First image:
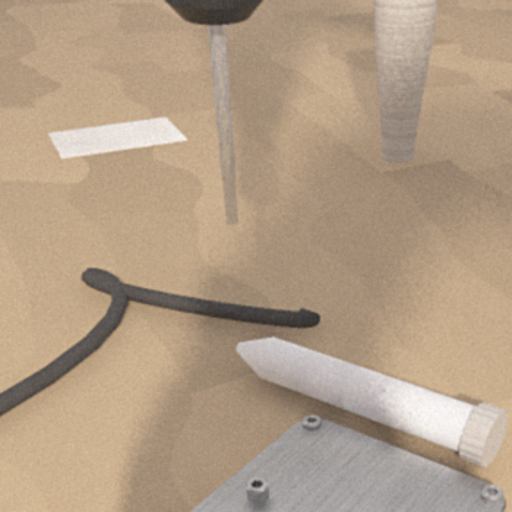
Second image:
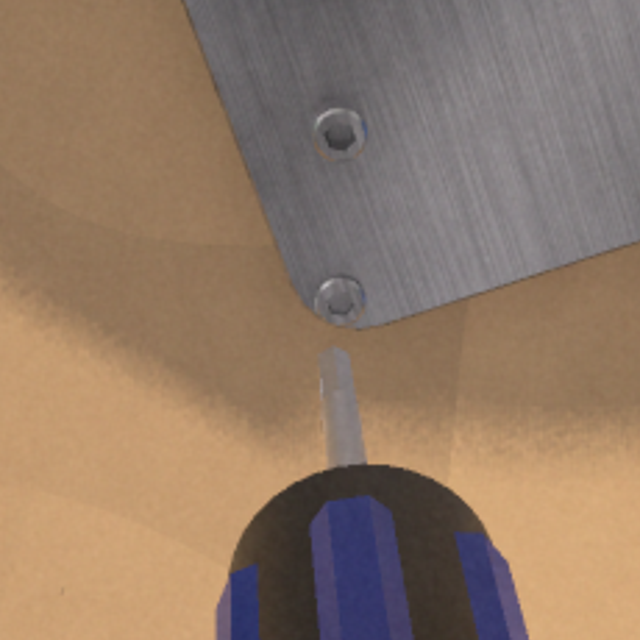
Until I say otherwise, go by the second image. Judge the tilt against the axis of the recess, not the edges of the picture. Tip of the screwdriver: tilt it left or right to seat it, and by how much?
Right by 3.3°
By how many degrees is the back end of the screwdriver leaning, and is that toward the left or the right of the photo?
3.3°, toward the right.
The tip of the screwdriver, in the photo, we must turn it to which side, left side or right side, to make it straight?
right
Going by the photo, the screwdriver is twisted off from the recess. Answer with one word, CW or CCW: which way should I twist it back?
CCW
